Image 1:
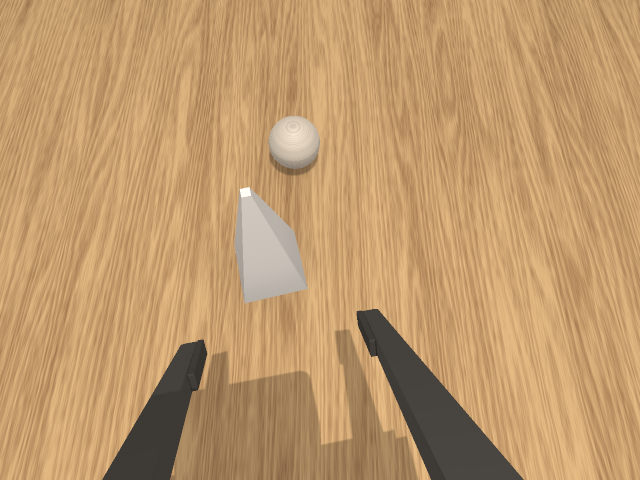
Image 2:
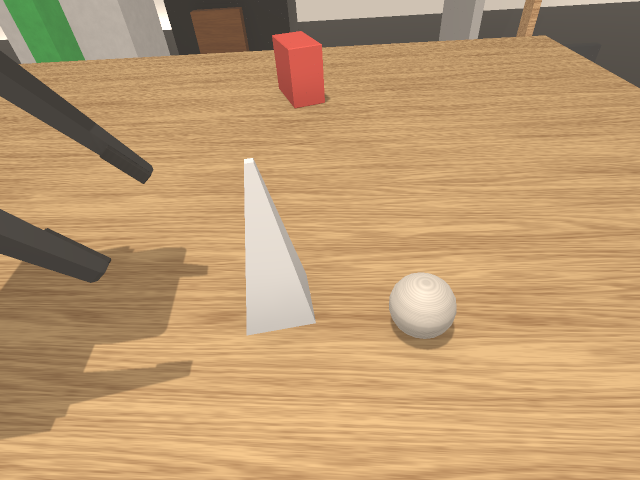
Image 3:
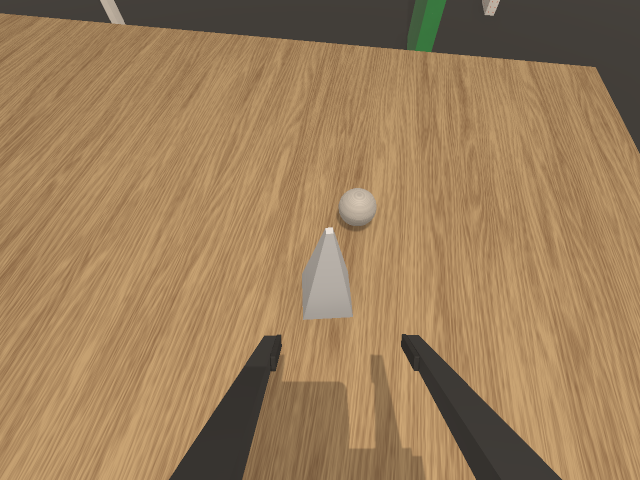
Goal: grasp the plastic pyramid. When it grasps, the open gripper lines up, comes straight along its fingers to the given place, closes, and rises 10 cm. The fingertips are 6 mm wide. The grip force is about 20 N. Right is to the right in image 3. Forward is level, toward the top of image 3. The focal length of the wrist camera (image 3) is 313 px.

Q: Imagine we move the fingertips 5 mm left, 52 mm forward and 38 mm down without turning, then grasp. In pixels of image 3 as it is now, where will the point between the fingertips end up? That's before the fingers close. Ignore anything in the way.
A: [328, 275]

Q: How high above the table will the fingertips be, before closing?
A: 34 mm

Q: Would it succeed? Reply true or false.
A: true

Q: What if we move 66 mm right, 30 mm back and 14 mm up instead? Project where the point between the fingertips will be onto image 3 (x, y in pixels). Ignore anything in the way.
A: [520, 412]

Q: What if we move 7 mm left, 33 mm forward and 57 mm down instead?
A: [324, 312]

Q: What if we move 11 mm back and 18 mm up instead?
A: [344, 358]

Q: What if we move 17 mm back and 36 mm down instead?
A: [338, 388]

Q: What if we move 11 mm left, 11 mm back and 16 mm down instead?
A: [318, 370]

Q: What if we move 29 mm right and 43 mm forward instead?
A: [392, 260]

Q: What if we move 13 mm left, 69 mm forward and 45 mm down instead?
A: [316, 257]
